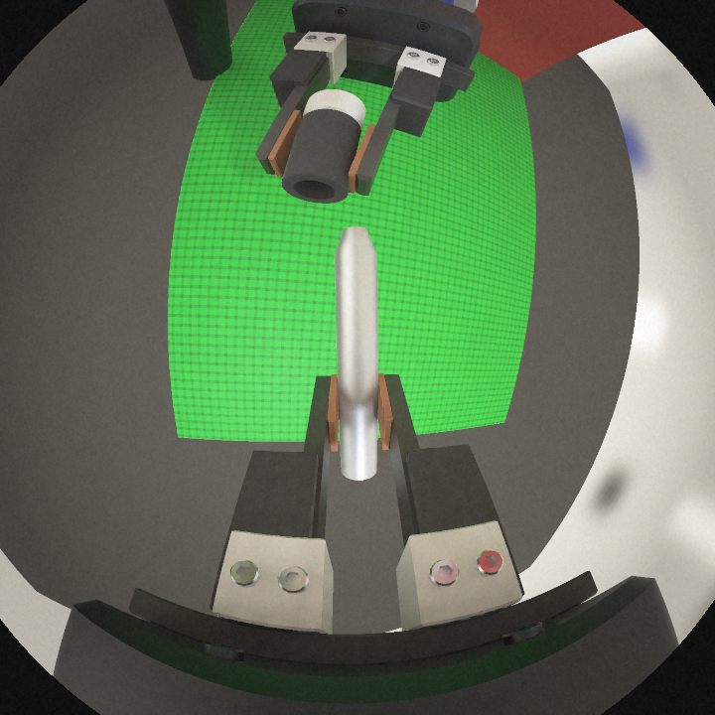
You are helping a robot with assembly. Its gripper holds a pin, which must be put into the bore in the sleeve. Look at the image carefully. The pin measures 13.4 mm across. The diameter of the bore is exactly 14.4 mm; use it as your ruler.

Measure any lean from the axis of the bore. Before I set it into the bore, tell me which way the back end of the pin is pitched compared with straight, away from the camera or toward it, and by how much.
Away from the camera by 2.3°
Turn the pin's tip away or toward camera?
away
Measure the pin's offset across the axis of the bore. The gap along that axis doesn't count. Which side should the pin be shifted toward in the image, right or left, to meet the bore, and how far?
Left, 15.5 mm
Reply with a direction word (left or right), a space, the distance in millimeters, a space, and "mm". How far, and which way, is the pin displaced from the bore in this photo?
right 15.5 mm
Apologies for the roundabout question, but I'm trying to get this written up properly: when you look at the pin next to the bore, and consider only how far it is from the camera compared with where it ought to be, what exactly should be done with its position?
Move it farther from the camera
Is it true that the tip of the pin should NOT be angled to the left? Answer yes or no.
yes
